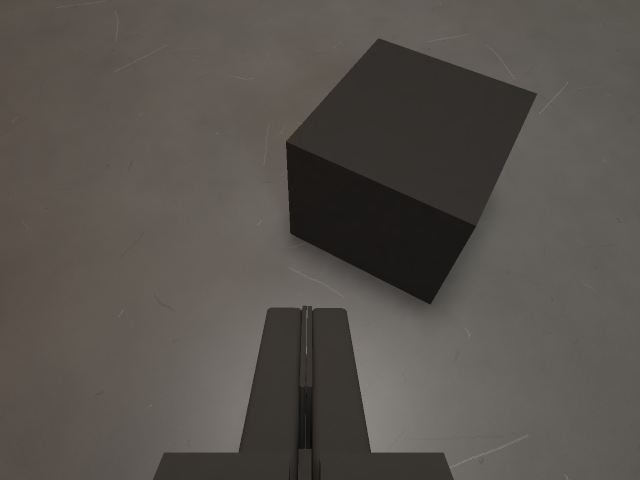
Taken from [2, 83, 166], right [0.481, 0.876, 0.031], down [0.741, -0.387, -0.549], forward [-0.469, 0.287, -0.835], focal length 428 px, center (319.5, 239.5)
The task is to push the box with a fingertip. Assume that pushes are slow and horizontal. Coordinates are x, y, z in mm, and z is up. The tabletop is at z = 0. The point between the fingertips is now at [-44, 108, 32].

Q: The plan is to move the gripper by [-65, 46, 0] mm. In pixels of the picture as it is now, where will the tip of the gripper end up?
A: [330, 156]

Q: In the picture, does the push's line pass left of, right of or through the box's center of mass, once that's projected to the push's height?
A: Left of it

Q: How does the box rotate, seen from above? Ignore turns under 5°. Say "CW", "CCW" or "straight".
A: CW
